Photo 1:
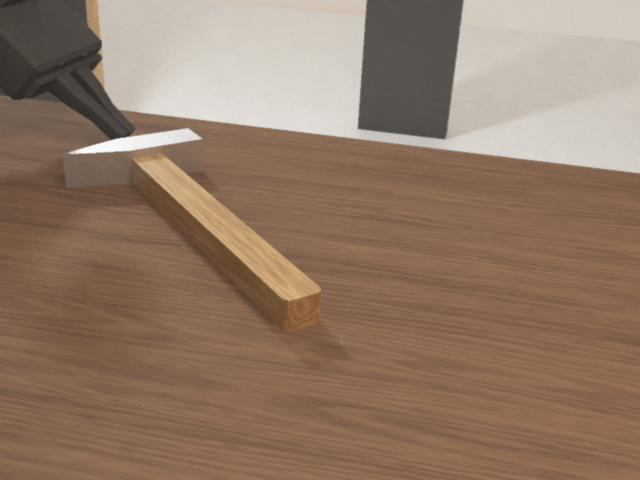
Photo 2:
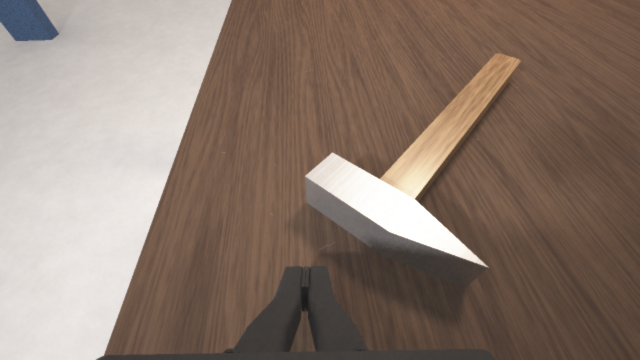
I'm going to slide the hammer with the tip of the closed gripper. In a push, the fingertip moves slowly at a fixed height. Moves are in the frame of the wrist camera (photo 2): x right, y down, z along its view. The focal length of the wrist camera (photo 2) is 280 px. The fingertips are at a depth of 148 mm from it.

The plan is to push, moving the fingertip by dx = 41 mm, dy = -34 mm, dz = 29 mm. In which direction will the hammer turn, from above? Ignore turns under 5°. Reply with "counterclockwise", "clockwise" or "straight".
straight

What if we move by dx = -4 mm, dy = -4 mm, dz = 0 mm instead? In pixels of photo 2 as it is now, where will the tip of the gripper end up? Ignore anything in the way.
(299, 268)
